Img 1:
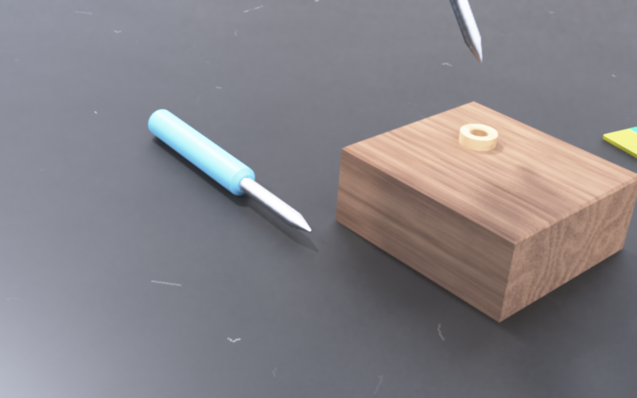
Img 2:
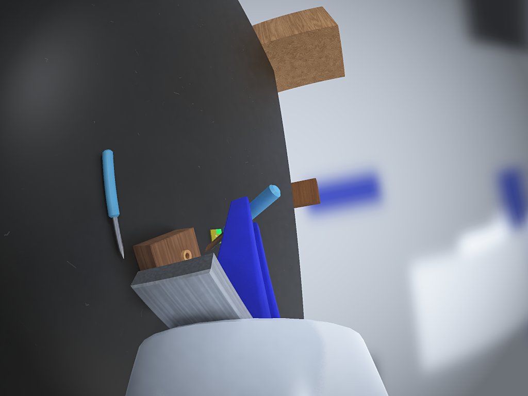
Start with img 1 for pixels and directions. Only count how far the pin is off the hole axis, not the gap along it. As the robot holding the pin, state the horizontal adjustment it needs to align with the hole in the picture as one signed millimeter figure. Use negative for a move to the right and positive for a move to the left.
-3.3 mm

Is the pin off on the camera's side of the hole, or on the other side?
the other side

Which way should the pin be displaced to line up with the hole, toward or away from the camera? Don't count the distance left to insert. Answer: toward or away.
toward

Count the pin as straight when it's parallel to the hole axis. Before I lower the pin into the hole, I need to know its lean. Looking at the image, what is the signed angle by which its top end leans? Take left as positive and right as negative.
29°

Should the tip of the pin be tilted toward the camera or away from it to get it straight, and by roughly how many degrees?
Away from the camera, 8°

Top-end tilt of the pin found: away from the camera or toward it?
The top end is tilted 8° away from the camera.

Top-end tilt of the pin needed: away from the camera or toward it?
The top end needs tilting 8° toward the camera.
